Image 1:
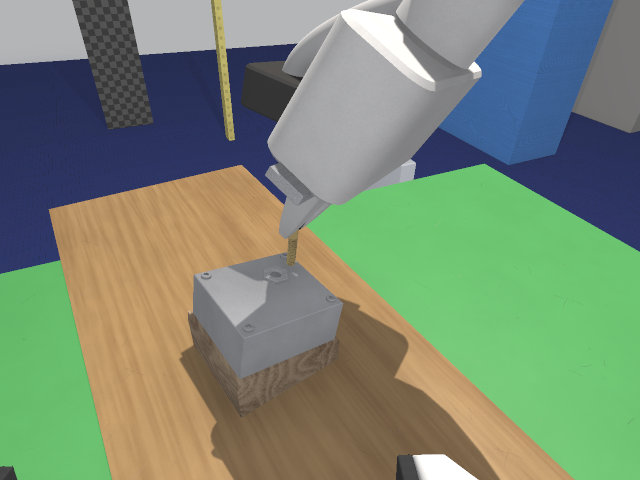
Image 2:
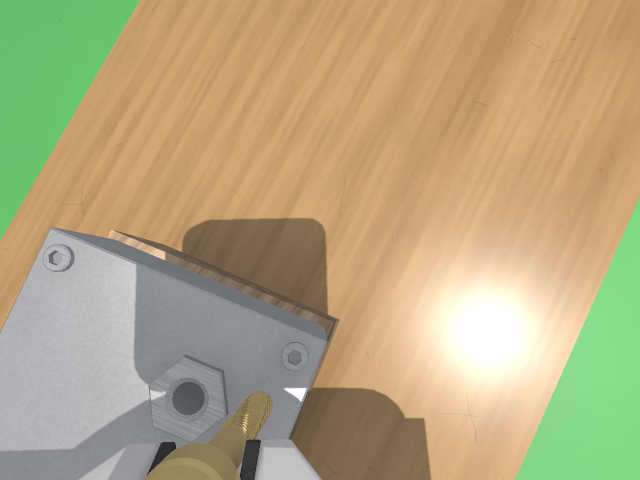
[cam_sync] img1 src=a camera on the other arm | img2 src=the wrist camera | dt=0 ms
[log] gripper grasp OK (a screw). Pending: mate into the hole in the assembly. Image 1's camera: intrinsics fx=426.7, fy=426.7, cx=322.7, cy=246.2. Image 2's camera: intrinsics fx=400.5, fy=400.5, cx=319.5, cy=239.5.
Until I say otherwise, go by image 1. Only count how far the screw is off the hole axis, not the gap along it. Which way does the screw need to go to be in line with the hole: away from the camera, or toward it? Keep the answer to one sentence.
It needs to go toward the camera.

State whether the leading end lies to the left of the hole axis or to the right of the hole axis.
right

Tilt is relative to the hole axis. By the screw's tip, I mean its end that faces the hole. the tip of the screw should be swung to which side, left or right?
left

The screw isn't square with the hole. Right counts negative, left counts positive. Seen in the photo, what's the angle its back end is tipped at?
2.8°

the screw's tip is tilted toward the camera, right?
no

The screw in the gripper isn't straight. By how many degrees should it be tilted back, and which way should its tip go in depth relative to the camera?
4.2°, tip toward the camera
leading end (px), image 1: [290, 263]
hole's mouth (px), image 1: [275, 273]
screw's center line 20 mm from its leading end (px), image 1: [293, 238]
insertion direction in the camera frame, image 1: [-0.17, 0.85, 0.50]
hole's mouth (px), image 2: [186, 400]
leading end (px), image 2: [259, 404]
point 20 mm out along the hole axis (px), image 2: [147, 437]
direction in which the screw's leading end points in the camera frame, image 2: [0.07, 0.10, 0.99]
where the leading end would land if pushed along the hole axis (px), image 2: [259, 404]
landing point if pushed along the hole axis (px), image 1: [290, 263]

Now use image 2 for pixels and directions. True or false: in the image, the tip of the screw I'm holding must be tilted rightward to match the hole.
False
